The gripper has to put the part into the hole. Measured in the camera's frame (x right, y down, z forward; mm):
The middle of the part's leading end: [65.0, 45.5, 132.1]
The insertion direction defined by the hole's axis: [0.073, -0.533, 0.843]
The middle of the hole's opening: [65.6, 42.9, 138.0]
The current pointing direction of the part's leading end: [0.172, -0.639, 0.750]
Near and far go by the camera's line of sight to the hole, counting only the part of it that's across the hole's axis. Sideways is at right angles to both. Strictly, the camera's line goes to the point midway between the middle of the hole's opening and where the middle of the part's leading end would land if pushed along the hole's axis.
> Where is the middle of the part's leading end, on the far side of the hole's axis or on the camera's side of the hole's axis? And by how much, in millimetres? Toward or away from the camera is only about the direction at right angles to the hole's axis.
Camera's side, 1 mm

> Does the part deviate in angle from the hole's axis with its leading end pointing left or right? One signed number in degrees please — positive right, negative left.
+9

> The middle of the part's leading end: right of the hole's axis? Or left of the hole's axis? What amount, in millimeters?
0 mm
